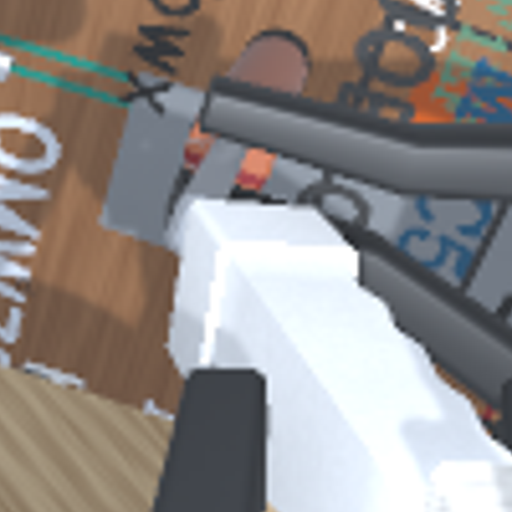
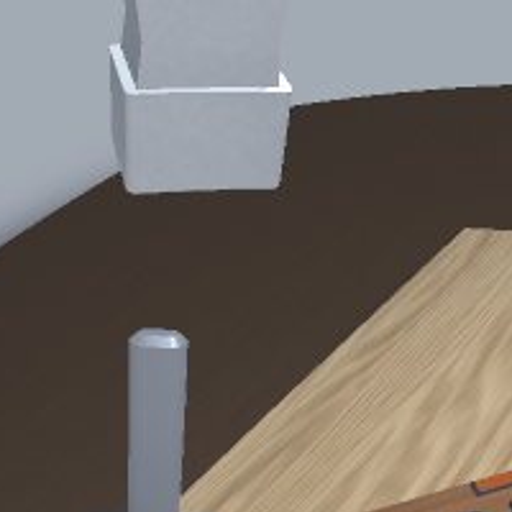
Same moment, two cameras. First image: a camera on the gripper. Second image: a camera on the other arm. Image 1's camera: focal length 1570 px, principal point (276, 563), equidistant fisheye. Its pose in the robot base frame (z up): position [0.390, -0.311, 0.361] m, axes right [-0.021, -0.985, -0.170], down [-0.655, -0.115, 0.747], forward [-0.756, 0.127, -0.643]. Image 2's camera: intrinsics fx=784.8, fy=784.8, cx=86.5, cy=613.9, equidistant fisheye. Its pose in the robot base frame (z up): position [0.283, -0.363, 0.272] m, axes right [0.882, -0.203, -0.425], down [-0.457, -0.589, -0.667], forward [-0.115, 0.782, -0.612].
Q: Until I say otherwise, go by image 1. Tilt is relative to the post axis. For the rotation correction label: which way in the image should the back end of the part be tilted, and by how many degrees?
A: Left, 20°
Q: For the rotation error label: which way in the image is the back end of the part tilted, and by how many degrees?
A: Right, 20°
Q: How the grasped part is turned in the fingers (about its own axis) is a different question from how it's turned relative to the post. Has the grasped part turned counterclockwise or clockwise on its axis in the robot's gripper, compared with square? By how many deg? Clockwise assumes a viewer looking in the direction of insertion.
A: clockwise, 11 degrees
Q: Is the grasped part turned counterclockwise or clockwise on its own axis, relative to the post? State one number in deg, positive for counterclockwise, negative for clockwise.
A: 10
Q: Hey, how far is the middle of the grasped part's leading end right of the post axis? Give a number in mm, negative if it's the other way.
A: 7
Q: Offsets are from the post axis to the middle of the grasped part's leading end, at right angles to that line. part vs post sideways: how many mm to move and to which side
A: 7 mm, left
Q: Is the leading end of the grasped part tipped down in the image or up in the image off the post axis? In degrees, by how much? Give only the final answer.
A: up, 6 degrees
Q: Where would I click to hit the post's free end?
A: (189, 227)
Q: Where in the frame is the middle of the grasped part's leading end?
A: (242, 280)
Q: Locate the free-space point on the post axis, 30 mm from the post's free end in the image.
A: (144, 313)
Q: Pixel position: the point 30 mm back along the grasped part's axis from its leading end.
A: (351, 435)
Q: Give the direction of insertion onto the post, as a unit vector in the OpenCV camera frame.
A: [0.07, -0.44, 0.90]
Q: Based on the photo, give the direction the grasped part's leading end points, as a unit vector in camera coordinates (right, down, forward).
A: [-0.27, -0.52, 0.81]
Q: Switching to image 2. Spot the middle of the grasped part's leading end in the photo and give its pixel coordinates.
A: (192, 160)
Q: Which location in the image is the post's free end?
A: (158, 332)
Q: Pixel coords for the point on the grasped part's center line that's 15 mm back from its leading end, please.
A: (199, 22)
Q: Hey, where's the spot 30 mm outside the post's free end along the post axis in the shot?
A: (161, 73)
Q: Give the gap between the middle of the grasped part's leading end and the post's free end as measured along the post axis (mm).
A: 22 mm
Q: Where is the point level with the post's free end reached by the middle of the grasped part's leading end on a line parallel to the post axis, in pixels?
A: (186, 356)
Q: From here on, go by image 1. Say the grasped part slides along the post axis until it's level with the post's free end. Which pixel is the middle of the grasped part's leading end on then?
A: (262, 222)
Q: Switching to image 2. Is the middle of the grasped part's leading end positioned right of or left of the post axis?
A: right
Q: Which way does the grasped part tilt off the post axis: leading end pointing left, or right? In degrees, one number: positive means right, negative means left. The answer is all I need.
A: -1
